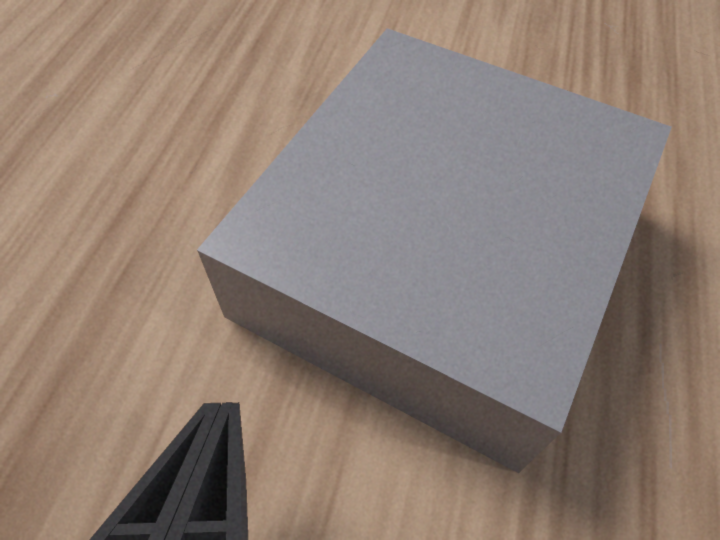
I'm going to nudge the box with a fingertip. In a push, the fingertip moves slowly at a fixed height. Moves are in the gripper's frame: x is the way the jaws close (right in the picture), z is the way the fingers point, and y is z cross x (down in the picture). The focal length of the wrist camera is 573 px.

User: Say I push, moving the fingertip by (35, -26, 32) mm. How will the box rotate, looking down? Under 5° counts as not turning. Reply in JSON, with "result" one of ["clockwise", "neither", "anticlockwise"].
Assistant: {"result": "neither"}

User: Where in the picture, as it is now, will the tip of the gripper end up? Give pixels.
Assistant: (413, 241)

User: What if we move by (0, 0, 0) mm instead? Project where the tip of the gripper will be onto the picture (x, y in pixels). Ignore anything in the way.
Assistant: (225, 442)

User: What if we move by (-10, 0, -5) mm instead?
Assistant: (161, 461)
